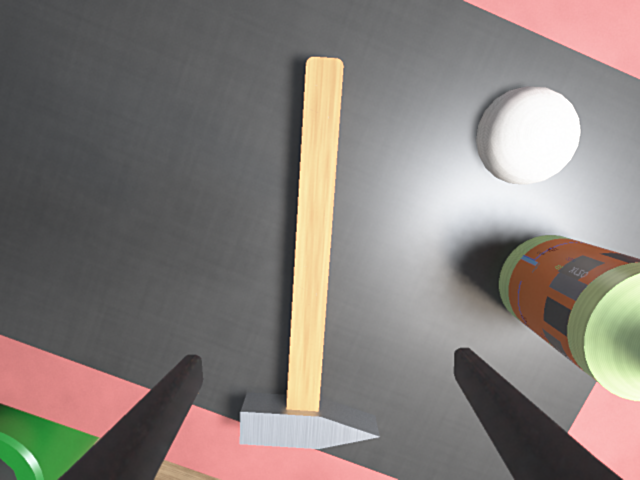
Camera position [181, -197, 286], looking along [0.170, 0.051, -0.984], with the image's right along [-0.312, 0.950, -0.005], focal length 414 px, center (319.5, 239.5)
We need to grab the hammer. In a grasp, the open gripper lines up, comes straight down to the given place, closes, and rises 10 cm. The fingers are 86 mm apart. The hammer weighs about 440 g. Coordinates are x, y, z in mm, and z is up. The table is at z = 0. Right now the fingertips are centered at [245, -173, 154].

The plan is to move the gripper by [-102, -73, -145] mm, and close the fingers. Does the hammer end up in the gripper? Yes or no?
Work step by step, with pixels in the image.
Open fingertips: [199, 84] and [333, 79]
Their height above the table: 8 mm
Way in: a finger hits the hammer at [340, 68].
Answer: No

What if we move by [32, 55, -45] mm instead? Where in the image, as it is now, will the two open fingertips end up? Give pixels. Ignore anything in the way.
[324, 417] and [508, 412]

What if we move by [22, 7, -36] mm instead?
[227, 378] and [423, 373]

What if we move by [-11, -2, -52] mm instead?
[236, 293] and [422, 288]

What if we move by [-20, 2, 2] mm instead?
[222, 321] and [483, 314]
